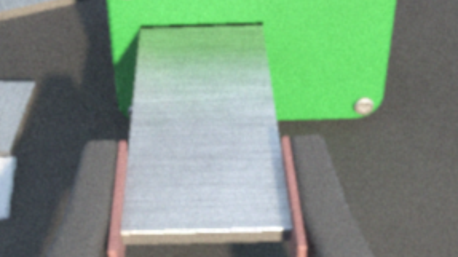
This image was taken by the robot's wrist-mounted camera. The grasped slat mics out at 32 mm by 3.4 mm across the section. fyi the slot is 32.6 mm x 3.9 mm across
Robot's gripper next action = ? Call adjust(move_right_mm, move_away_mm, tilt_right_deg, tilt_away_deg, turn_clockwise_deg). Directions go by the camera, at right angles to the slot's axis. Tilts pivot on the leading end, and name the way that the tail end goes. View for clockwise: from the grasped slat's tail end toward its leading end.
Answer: adjust(0.0, -0.1, 0, 0, 0)

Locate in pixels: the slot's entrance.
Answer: (201, 29)

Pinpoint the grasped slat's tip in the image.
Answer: (201, 32)

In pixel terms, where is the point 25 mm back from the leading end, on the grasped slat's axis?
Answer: (203, 88)

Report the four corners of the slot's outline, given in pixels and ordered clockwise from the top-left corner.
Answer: (139, 25), (263, 21), (263, 34), (140, 37)

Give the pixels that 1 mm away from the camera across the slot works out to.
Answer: 3.2

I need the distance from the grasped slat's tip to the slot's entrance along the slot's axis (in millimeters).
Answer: 1.1

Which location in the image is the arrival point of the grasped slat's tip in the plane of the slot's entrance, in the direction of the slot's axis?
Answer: (201, 29)
